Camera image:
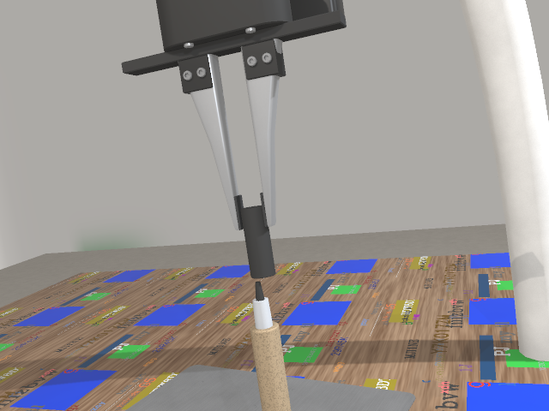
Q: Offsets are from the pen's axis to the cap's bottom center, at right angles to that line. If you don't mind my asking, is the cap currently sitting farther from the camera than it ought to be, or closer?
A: farther
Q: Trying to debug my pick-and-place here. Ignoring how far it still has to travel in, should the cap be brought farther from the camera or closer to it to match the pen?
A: Closer
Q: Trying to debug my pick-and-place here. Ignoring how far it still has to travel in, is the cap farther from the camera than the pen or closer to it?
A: Farther
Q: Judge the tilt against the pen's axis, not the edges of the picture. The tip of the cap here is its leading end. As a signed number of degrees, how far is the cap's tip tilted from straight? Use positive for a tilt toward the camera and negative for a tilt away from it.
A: +3.7°
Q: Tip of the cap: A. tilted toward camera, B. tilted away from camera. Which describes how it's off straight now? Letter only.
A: A
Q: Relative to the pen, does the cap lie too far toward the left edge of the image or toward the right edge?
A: It lies too far toward the right edge.
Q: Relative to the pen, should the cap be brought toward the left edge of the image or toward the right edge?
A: It should be brought toward the left edge.
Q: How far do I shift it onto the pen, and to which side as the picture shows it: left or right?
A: 3 mm to the left
